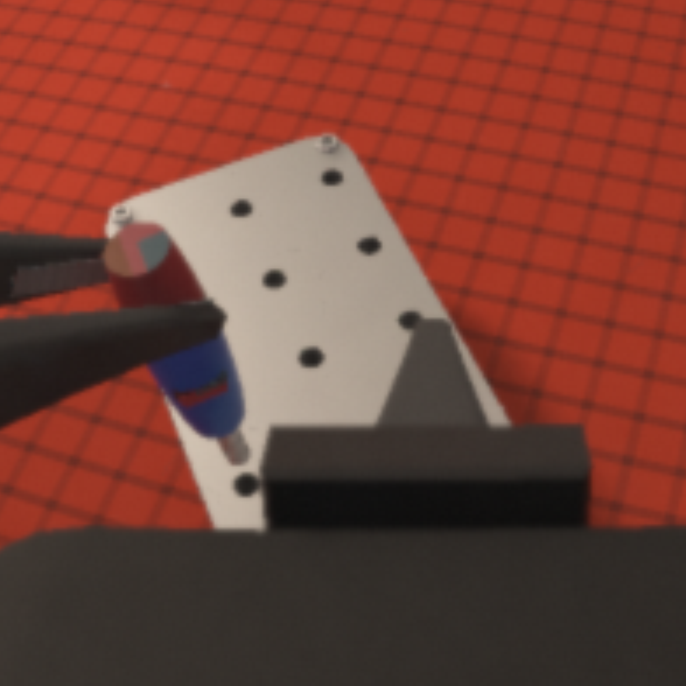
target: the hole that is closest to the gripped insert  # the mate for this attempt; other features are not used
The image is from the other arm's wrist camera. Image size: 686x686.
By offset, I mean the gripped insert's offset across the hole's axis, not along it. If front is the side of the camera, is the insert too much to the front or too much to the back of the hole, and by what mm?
Too much to the front, 5.7 mm.

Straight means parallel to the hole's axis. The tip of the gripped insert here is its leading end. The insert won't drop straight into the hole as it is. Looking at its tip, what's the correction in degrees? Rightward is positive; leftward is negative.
-6°

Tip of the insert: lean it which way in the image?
Left
